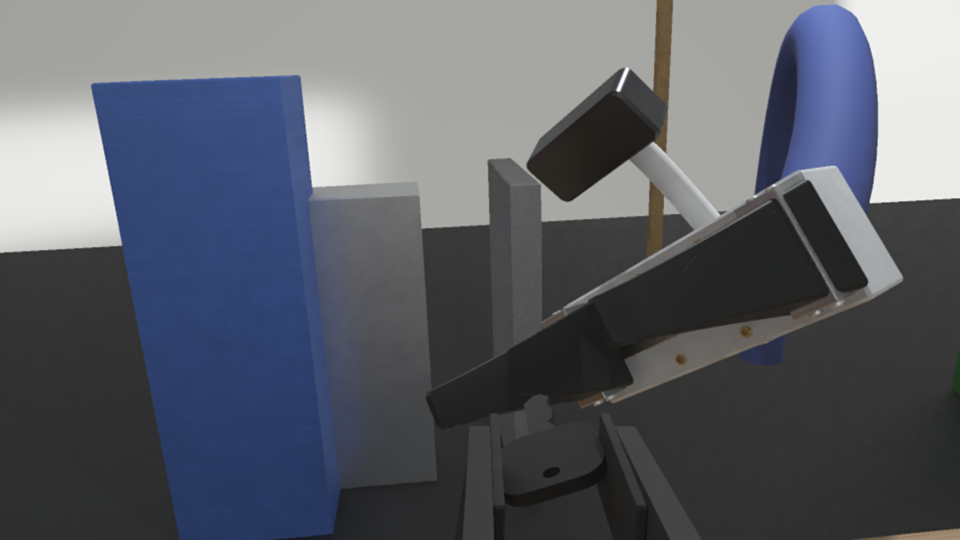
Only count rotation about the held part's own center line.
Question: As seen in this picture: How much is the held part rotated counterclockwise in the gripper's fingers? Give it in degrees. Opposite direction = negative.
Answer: 18.8
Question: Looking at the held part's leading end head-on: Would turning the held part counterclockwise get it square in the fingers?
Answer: yes
